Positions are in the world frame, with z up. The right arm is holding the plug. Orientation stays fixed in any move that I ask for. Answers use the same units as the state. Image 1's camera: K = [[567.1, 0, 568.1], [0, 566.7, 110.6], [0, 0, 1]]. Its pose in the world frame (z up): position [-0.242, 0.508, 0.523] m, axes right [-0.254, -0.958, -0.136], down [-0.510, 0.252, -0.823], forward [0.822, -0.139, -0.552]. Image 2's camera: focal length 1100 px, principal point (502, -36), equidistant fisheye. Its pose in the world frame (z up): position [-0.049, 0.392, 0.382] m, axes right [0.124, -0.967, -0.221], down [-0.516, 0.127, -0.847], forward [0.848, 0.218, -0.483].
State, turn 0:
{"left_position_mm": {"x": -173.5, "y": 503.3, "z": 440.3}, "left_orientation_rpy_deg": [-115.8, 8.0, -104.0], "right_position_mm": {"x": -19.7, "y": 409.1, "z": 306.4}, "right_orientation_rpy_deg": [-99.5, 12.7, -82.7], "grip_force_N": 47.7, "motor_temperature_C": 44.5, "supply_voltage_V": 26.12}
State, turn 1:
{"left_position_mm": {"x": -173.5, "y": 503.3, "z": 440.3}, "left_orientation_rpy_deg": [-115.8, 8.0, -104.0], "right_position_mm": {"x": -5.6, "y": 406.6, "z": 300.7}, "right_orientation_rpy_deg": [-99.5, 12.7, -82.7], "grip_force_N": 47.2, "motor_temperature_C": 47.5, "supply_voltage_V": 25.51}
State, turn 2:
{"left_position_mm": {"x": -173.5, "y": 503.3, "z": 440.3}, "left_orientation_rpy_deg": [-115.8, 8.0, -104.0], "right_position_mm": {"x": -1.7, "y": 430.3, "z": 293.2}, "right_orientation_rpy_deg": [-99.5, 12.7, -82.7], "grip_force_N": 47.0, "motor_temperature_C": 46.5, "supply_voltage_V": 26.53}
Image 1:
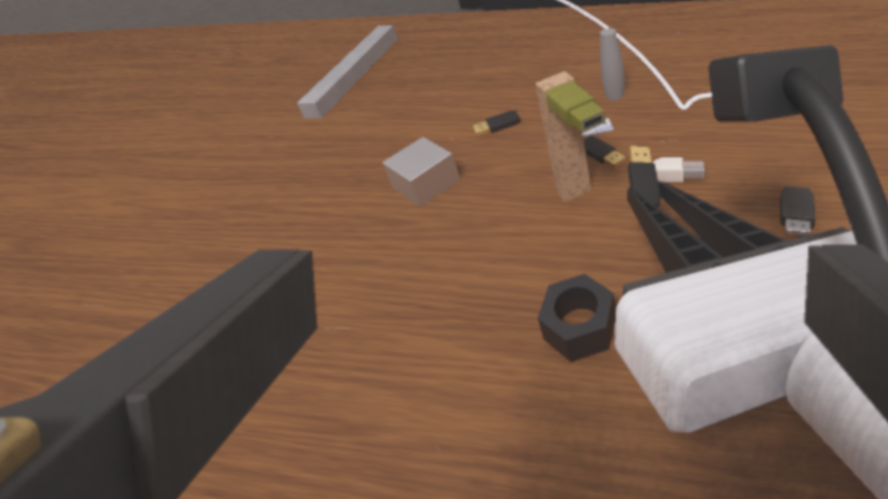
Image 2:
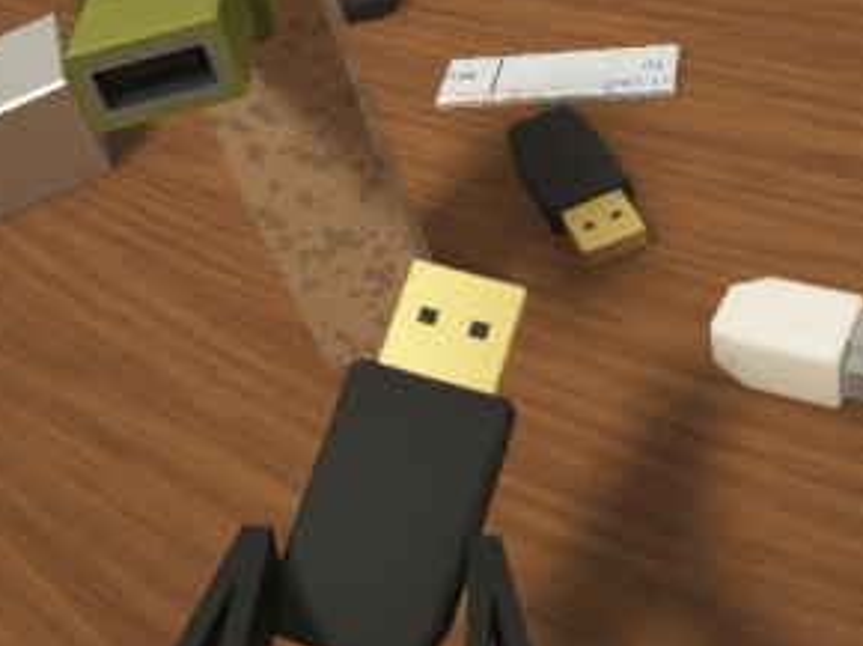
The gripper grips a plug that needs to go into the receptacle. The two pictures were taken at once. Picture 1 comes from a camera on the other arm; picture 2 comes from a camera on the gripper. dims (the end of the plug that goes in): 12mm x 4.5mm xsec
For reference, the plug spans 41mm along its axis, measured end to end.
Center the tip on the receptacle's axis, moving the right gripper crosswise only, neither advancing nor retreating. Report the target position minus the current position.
{"x": -6.3, "y": 23.8, "z": 27.5}

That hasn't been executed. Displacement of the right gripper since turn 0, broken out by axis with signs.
{"x": 18.0, "y": 21.2, "z": -13.2}
